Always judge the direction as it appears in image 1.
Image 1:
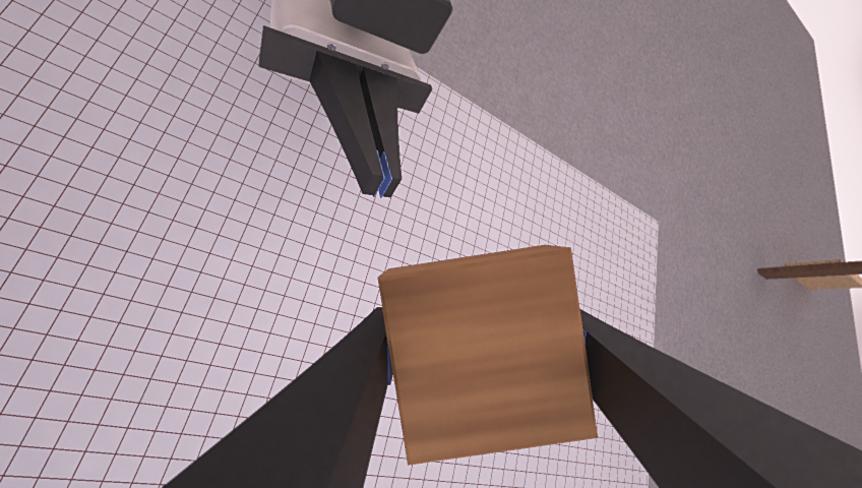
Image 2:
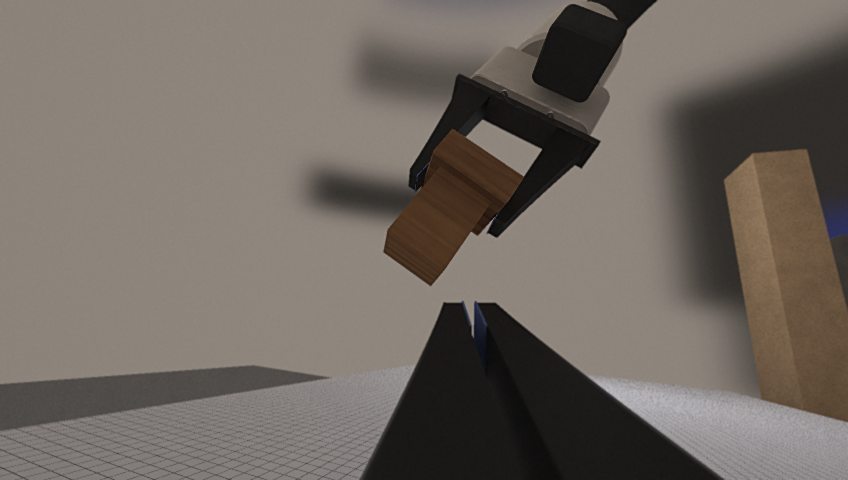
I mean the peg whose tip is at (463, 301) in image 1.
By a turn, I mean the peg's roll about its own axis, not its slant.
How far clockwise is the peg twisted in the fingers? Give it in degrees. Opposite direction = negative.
-9
